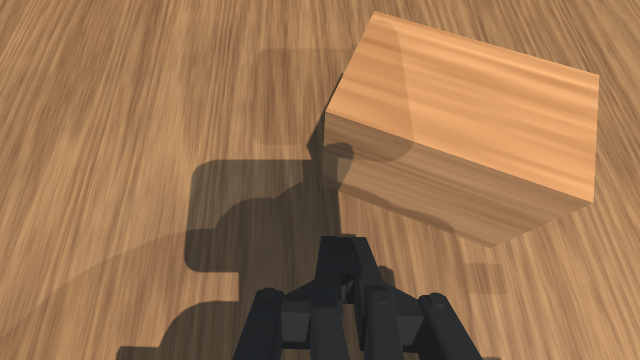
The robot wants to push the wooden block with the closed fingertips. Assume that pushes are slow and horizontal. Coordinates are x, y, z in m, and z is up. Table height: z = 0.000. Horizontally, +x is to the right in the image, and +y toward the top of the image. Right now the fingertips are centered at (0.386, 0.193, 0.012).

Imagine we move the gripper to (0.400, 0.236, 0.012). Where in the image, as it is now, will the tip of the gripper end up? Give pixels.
(373, 152)

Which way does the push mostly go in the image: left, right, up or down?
up

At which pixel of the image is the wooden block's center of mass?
(436, 139)

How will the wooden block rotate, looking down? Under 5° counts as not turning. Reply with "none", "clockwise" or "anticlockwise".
clockwise
